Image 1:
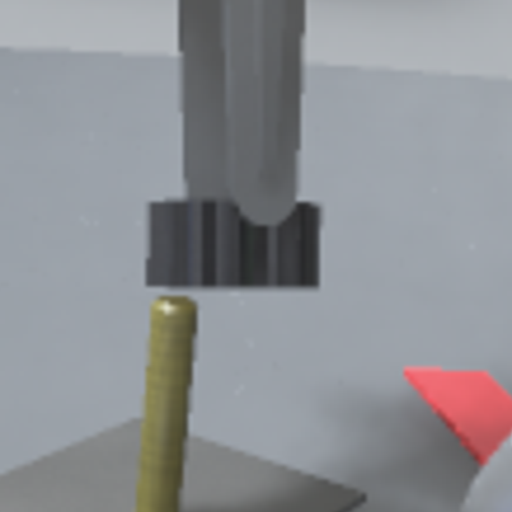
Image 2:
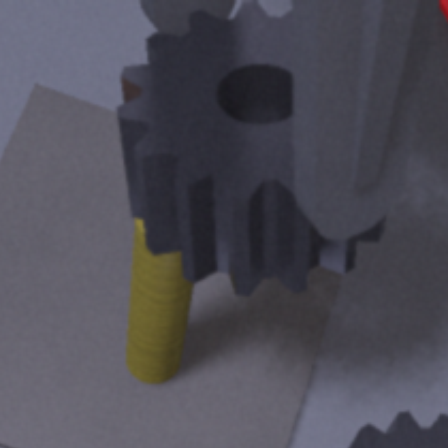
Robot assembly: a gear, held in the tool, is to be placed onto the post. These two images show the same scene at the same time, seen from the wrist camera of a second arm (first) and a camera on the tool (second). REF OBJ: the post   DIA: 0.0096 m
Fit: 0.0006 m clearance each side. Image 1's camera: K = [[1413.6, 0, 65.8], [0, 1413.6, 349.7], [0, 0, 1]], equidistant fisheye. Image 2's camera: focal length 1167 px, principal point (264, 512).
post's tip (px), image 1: (175, 300)
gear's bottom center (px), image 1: (233, 286)
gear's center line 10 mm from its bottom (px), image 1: (233, 236)
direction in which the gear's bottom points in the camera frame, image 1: [-0.01, 1.00, 0.07]
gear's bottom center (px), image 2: (260, 195)
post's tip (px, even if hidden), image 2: (171, 210)
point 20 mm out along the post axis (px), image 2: (181, 119)
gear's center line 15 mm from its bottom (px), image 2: (260, 105)
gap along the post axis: 5 mm
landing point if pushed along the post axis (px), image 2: (256, 214)
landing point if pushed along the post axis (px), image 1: (231, 308)
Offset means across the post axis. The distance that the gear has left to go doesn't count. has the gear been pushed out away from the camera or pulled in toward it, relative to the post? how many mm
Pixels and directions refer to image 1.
pulled in toward the camera, 3 mm
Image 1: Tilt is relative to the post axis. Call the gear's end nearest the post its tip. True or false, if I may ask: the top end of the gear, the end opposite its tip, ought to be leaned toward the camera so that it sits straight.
True
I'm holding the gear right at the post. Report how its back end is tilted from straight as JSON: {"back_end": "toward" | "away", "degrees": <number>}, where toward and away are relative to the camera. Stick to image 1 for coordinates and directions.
{"back_end": "away", "degrees": 14}
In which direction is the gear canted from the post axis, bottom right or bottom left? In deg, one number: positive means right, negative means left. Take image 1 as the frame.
4
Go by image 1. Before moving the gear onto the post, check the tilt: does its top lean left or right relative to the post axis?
left
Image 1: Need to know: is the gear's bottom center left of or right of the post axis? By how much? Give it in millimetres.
right, 11 mm
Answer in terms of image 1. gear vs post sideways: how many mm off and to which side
11 mm, right
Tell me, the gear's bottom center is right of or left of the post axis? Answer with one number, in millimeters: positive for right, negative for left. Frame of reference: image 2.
12
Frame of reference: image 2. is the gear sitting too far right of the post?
yes
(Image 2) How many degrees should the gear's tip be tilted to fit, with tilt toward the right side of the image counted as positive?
-10°
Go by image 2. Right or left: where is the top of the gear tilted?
left
